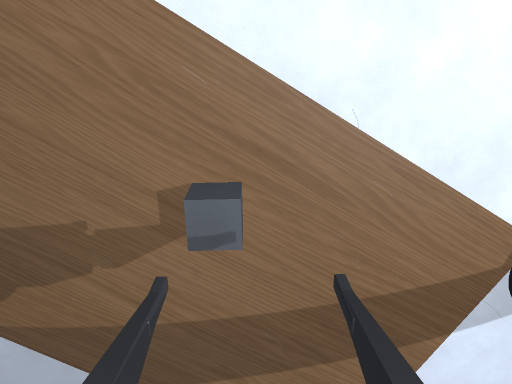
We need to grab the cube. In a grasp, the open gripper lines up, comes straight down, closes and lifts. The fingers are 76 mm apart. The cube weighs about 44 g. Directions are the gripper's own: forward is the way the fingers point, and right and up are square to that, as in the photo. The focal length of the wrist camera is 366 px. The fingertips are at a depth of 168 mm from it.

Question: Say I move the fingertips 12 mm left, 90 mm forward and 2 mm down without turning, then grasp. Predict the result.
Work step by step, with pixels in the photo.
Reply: Open fingertips: [178, 212] and [288, 211]
Their height above the table: 23 mm
Way in: clear.
The fingers overlap it by 14 mm from their tips.
Width at the pads: 36 mm
Once gripped, the pads press on it head-on.
Weight: about 44 g
Center of mass: [216, 214], 4 mm horizontally from the middle of where it's gripped
The pads can hold that.
Answer: It's held firmly, and lifts cleanly.

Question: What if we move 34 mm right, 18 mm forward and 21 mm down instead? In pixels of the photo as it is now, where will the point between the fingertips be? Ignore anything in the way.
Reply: [315, 296]

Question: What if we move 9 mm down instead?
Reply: [251, 298]

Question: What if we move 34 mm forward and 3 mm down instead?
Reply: [250, 251]

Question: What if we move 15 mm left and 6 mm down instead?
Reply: [219, 293]

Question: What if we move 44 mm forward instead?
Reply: [250, 239]

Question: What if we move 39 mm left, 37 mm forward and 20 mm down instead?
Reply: [183, 277]

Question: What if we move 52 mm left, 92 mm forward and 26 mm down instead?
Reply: [178, 243]
